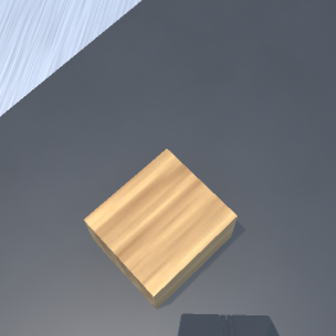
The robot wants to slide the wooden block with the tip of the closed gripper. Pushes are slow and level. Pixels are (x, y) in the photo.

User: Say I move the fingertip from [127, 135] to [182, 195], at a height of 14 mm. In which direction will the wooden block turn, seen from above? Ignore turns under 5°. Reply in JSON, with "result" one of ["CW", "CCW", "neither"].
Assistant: {"result": "CW"}
